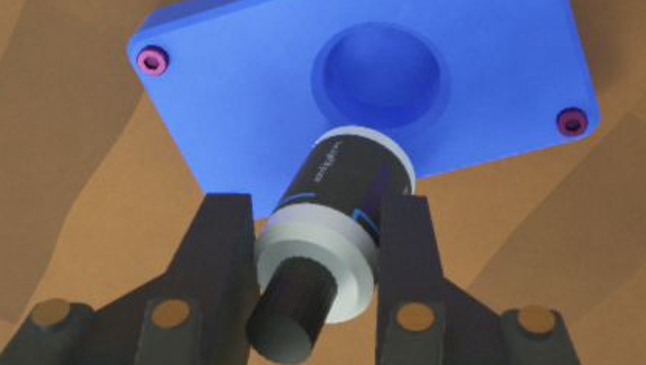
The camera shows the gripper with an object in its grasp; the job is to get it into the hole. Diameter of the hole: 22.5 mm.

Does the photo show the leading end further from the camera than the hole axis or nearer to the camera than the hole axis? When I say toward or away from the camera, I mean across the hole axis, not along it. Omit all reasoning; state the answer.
further
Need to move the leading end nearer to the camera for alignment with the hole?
yes
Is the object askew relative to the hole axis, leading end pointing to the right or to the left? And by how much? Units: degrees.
11.6° right
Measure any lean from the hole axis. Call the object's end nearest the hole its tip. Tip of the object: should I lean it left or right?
Left.
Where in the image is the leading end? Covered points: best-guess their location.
(364, 167)
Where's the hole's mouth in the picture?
(380, 84)
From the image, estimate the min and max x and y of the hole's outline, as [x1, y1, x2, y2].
[321, 31, 440, 134]
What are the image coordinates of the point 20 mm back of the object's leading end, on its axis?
(330, 234)
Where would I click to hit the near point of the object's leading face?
(369, 131)
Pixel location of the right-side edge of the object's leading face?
(406, 178)
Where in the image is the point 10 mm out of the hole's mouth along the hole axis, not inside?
(376, 113)
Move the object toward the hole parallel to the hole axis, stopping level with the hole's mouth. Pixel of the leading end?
(366, 156)
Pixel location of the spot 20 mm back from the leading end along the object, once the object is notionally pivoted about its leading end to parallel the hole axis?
(354, 237)
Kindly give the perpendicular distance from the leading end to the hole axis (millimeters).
16.6
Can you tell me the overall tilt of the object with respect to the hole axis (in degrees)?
11.7
